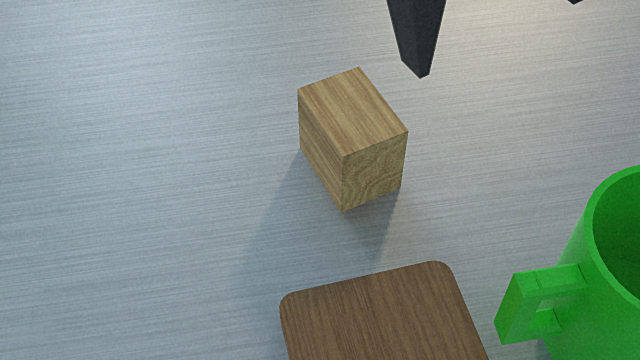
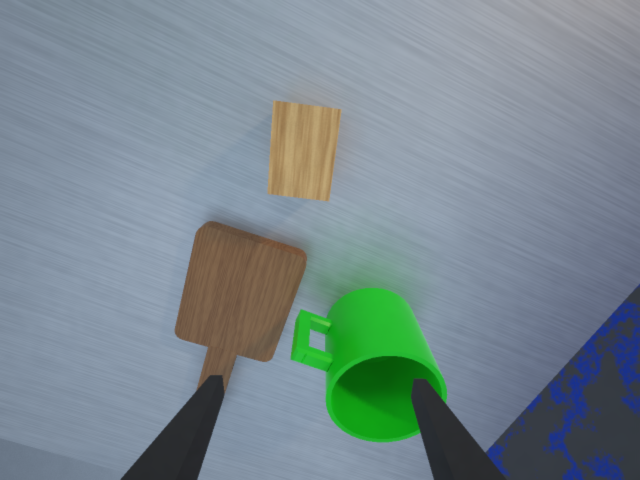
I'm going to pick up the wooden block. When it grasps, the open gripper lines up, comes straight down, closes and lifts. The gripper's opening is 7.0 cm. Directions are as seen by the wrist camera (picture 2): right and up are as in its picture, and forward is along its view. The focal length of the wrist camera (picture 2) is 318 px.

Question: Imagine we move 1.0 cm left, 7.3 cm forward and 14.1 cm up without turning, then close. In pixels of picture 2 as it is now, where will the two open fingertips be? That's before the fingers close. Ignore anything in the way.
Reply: (243, 94) and (360, 96)

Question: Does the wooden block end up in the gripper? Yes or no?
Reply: No
